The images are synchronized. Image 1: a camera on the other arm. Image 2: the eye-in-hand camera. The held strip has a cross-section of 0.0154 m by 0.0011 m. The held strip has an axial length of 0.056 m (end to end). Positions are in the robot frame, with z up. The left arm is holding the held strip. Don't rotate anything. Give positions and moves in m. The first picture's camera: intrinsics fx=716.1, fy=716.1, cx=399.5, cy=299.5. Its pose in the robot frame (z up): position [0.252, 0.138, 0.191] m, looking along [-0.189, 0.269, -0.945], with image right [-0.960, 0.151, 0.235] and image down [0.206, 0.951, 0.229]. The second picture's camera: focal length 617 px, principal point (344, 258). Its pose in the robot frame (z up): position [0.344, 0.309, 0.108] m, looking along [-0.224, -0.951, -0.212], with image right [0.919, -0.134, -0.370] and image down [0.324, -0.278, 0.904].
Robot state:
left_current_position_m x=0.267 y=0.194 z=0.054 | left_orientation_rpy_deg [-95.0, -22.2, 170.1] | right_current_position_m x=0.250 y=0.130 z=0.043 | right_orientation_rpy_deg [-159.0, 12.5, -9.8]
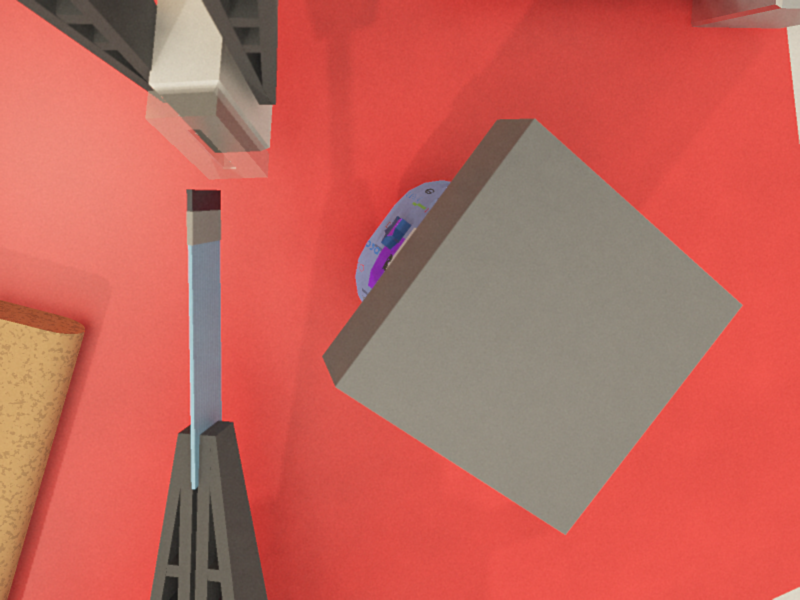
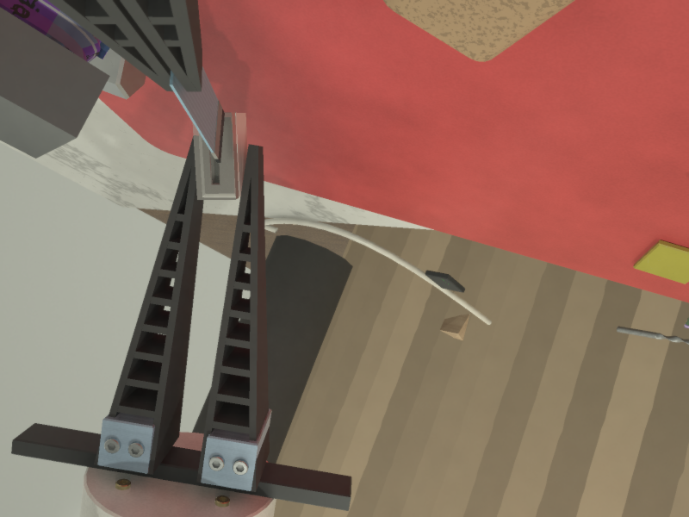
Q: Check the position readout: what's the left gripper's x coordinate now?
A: 0.267 m

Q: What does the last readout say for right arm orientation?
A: [-159.0, 12.5, -9.8]
